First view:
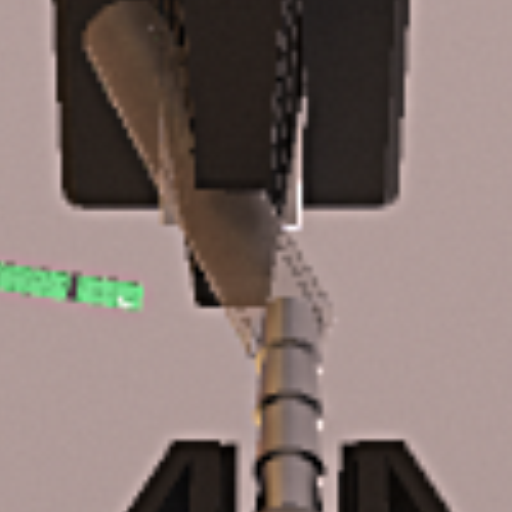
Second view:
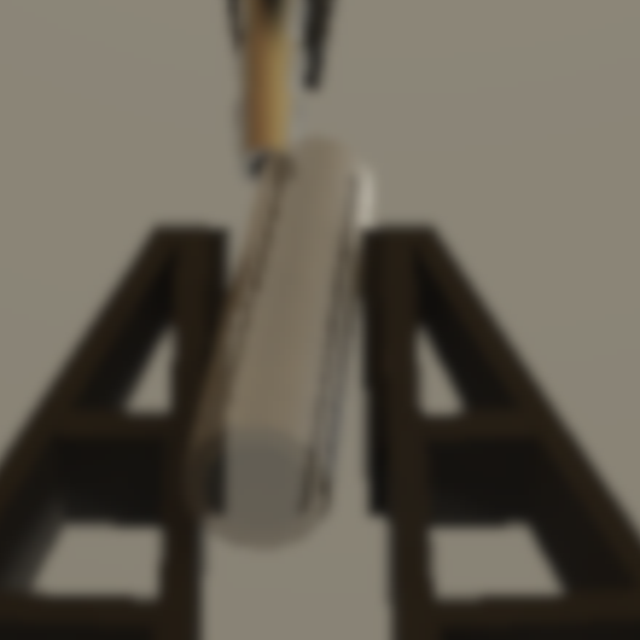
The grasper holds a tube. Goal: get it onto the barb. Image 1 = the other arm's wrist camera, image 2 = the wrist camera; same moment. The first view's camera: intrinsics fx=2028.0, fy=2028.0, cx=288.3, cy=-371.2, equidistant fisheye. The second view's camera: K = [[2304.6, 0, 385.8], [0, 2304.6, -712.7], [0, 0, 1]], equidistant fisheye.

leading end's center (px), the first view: [291, 332]
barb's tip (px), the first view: [288, 315]
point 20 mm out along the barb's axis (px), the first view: [288, 161]
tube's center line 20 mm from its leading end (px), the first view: [202, 175]
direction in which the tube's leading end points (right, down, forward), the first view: [0.39, 0.44, -0.81]
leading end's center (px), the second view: [316, 187]
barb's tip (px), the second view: [268, 168]
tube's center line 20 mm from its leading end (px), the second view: [291, 314]
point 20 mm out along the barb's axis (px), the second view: [263, 389]
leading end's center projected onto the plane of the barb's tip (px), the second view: [316, 171]
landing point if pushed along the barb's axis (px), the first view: [291, 345]

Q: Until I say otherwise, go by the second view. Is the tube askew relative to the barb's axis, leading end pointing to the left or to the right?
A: right

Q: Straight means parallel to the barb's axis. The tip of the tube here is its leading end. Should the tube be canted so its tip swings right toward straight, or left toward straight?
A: Left

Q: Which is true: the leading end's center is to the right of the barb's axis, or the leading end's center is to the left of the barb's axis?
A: right

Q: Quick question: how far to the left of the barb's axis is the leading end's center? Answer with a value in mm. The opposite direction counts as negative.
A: -3.3

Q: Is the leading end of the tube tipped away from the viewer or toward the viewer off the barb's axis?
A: away

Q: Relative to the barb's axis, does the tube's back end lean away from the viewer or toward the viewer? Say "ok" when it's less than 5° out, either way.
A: toward

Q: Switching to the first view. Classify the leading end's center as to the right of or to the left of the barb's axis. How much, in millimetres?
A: 0.2 mm right
